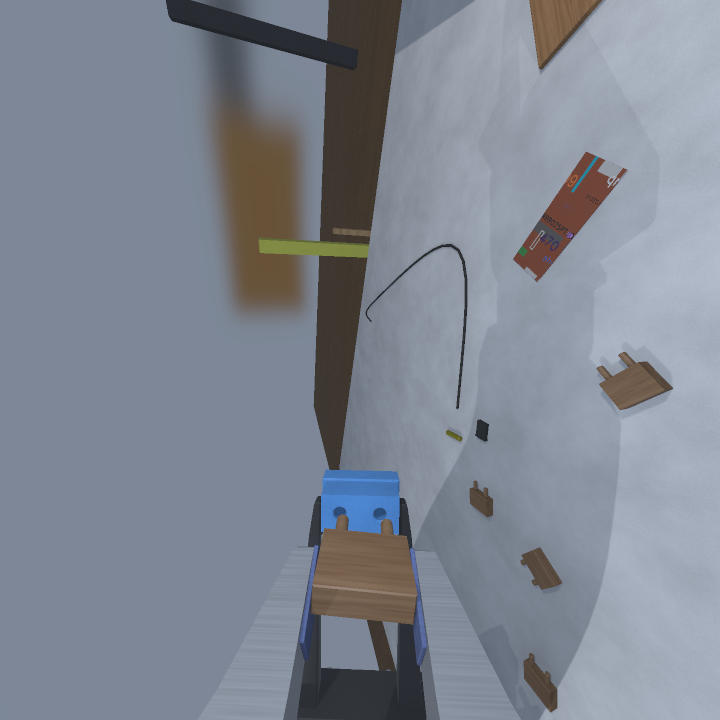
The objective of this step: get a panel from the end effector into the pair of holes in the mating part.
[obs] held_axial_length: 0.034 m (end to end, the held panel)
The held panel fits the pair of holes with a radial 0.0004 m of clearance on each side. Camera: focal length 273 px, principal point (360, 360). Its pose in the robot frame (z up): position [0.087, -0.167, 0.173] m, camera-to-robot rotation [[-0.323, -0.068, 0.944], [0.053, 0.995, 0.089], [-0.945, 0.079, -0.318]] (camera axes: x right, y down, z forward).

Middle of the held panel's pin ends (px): (364, 521)
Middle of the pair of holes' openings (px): (360, 514)
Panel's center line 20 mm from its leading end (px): (364, 563)
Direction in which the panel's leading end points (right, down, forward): [0.03, -0.13, 0.99]
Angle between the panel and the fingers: 21 degrees
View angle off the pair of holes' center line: 30 degrees
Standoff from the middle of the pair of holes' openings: 9.2 mm
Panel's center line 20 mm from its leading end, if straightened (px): (364, 556)
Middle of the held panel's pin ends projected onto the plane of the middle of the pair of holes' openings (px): (364, 508)

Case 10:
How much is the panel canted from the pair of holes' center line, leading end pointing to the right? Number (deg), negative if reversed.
0

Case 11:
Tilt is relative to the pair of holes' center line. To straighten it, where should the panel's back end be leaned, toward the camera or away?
It should be leaned toward the camera.

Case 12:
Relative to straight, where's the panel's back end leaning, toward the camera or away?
It's leaning away from the camera.

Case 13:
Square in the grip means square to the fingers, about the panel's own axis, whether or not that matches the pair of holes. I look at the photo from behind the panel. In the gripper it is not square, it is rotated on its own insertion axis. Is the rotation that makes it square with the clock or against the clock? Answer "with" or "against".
against

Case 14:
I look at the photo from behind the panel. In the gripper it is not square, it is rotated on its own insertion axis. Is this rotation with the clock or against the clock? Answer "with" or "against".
with

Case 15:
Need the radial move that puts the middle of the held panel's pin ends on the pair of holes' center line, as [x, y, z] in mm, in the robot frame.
[0.6, 2.4, 2.2]

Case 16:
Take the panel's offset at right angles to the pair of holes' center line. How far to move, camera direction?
2.6 mm away from the camera.

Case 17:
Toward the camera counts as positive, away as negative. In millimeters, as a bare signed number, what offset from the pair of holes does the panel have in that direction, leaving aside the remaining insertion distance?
2.6

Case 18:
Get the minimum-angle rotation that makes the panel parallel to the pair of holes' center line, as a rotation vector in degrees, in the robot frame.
[2, -1, 6]

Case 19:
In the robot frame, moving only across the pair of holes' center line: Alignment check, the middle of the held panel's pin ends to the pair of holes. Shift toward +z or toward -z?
+z

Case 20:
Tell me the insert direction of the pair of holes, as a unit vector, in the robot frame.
[0.94, 0.08, -0.34]

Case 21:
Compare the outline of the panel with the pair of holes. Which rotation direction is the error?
Clockwise

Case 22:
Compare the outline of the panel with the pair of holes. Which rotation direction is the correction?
Counterclockwise

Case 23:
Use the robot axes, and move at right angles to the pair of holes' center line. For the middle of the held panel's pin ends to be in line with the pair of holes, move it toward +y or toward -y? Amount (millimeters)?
2.4 mm +y
